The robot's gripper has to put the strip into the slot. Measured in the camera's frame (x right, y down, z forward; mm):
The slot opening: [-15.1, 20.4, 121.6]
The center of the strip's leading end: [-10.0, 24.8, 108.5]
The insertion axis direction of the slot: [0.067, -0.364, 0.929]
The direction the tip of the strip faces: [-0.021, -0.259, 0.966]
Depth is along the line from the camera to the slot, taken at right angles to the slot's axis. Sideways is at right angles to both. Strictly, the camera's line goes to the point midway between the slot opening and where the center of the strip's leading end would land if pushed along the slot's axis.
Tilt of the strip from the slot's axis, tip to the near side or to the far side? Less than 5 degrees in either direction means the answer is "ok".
far side

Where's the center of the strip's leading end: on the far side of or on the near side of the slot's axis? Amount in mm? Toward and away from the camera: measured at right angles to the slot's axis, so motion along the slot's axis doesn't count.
near side, 2.4 mm

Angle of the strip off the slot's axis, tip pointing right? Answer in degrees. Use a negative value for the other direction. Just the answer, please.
-3

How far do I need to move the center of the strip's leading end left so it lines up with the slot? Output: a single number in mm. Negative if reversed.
5.5
